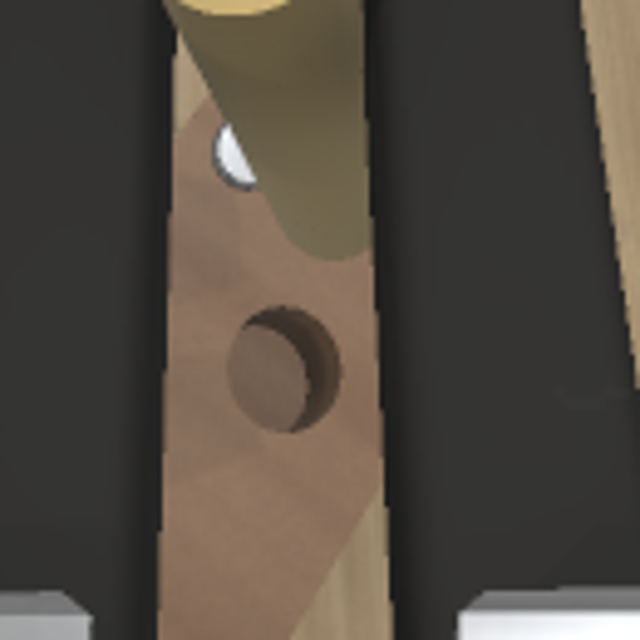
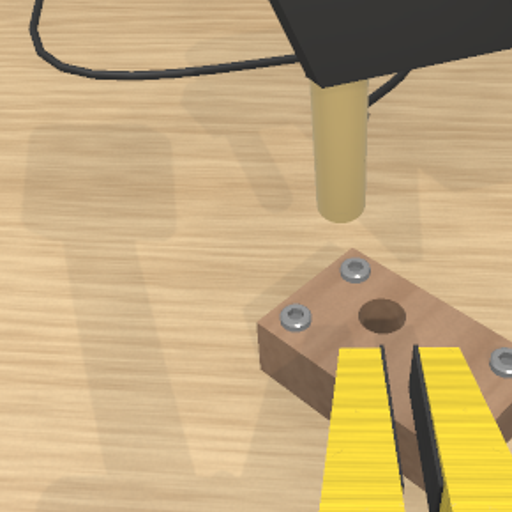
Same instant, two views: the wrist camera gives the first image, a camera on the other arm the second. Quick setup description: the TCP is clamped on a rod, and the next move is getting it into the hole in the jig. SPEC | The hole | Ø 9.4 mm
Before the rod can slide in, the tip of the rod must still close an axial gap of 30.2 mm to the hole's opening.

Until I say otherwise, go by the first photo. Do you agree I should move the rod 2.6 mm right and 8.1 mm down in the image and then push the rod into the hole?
No. Tilt the rod's tail end 16° right, pivoting on its leading end. Then make that move, and slide it straight in.

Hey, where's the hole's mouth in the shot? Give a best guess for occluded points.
[284, 368]

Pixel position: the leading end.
[333, 196]

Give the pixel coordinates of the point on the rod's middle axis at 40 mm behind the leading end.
[288, 62]

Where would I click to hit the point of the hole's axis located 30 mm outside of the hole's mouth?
[372, 323]

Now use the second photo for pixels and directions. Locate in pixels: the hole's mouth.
[382, 315]

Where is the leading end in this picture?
[341, 202]

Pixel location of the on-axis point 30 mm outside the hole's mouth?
[389, 197]

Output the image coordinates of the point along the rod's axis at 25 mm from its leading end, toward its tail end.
[339, 107]

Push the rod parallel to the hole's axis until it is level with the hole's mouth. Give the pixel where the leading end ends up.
[339, 322]

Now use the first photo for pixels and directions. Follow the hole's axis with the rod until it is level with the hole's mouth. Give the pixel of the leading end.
[252, 261]
